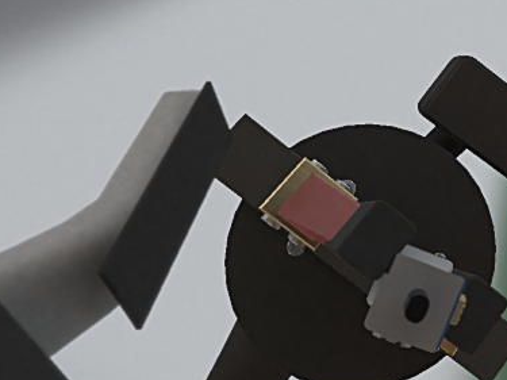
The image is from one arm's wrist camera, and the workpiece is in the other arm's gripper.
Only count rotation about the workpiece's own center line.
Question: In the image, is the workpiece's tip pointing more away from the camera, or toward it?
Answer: toward

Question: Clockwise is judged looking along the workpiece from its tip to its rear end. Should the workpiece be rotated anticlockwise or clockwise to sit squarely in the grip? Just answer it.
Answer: clockwise
